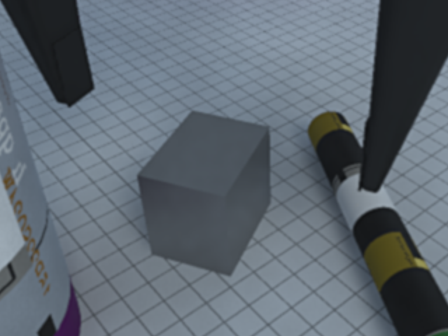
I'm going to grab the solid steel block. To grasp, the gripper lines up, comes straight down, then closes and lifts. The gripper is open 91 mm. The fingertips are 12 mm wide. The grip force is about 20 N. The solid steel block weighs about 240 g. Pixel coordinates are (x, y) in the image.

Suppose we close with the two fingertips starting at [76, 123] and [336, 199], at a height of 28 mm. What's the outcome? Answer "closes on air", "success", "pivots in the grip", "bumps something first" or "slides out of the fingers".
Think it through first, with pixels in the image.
Way in: clear.
The fingers overlap it by 5 mm from their tips.
Width at the pads: 27 mm
Once gripped, the pads press on it head-on.
Weight: about 240 g
Center of mass: [210, 190], 0 mm horizontally from the middle of where it's gripped
The pads can hold that.
Answer: success
